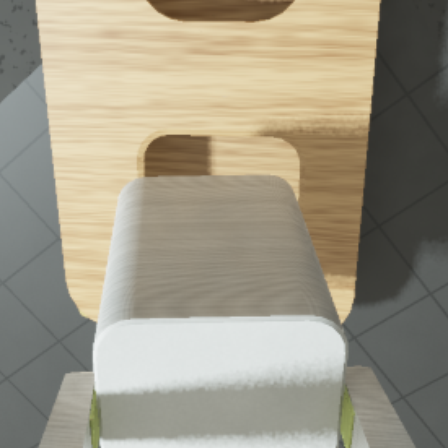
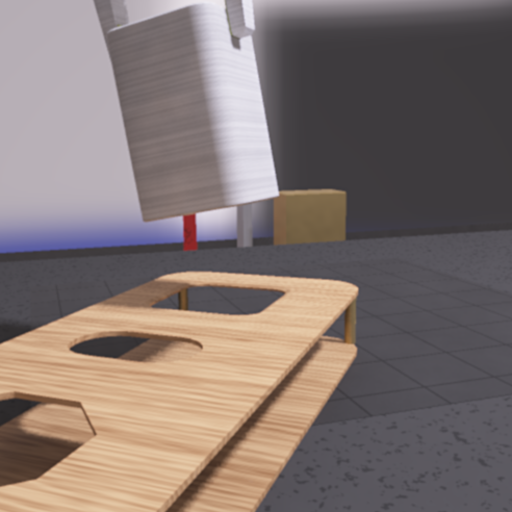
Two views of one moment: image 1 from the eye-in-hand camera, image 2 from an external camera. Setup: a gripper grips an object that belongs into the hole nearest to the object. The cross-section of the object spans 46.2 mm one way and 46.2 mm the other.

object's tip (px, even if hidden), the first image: (206, 255)
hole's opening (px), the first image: (220, 211)
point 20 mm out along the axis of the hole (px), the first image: (211, 237)
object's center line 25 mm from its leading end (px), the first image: (210, 300)
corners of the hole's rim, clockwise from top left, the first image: (141, 134), (301, 139), (294, 284), (149, 275)
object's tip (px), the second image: (213, 209)
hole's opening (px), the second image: (219, 296)
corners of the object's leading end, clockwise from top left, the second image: (138, 223), (189, 212), (281, 196), (242, 205)
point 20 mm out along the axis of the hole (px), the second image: (218, 249)
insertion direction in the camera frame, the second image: [0.01, 0.98, 0.20]
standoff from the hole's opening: 36.9 mm
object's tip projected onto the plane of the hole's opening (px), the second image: (215, 297)
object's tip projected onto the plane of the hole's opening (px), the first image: (224, 206)

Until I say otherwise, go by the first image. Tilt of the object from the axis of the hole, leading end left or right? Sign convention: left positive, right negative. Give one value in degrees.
10

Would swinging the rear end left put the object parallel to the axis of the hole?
yes

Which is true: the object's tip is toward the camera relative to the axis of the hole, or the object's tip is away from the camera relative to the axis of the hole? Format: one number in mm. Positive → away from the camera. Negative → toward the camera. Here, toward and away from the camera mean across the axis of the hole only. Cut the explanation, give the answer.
-2.3

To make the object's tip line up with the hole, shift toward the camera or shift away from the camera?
away

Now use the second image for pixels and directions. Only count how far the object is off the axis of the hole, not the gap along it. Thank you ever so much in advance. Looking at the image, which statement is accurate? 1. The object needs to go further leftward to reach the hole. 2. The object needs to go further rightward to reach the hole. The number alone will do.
2

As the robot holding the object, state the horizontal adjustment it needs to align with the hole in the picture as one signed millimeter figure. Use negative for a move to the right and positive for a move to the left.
-2.0 mm

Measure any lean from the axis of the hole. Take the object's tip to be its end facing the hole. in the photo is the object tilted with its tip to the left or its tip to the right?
right

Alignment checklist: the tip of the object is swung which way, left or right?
right
